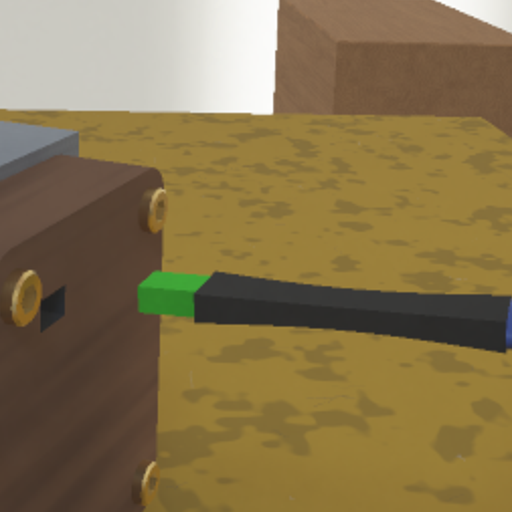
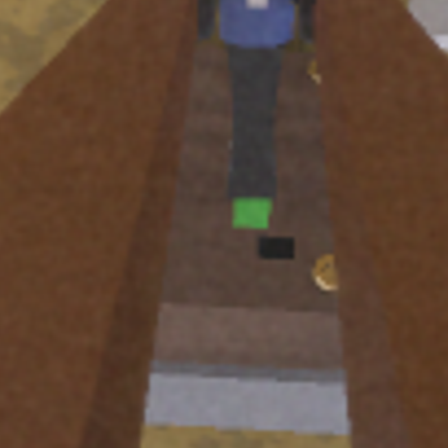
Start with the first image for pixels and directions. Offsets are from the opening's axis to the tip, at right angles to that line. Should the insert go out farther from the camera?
No
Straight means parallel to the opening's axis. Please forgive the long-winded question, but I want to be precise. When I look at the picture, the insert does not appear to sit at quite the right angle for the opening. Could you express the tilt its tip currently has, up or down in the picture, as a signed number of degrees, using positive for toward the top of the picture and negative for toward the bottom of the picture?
-5°
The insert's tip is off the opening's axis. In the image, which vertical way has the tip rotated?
Down
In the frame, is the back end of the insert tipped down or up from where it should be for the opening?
up
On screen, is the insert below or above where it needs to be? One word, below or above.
above
